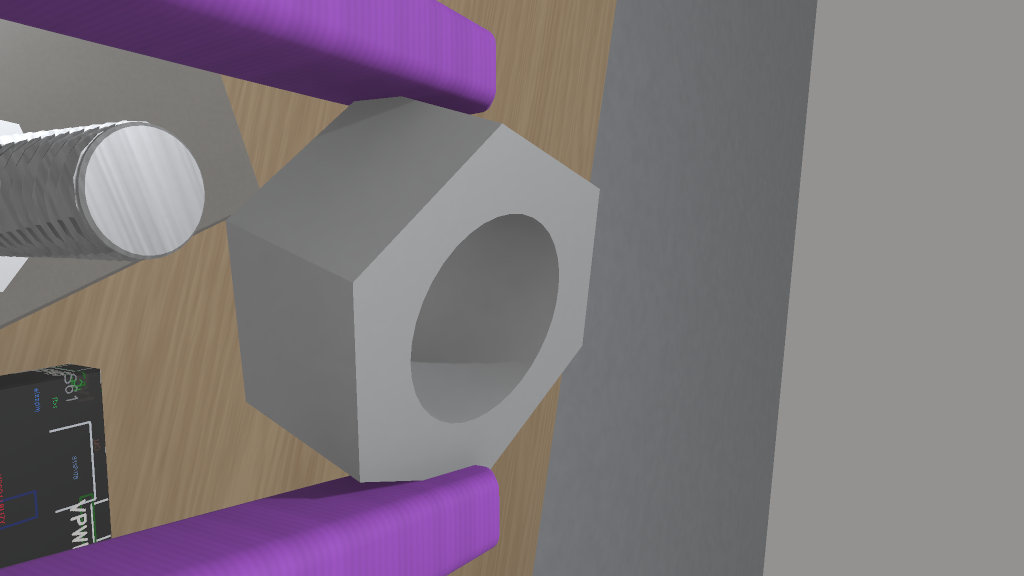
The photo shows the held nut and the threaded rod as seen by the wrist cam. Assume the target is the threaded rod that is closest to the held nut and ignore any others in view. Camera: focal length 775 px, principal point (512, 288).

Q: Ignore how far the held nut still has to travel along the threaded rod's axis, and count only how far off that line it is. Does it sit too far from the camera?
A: No.

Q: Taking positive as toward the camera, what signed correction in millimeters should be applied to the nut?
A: -4.1 mm

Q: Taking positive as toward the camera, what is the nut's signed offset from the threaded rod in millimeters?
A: +4.1 mm

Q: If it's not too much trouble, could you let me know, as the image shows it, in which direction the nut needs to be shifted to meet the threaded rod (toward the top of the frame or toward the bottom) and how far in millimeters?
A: Toward the top of the frame, 7.2 mm

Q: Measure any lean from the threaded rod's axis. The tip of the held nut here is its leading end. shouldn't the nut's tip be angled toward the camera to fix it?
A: yes

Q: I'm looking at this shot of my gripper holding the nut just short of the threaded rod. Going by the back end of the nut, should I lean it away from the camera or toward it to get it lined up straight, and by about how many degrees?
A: Away from the camera, 6°

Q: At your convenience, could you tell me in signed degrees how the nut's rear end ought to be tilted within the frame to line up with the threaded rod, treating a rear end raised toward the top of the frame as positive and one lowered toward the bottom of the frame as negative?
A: +16°

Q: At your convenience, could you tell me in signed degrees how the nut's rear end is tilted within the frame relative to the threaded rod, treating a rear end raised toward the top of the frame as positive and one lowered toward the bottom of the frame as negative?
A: -16°
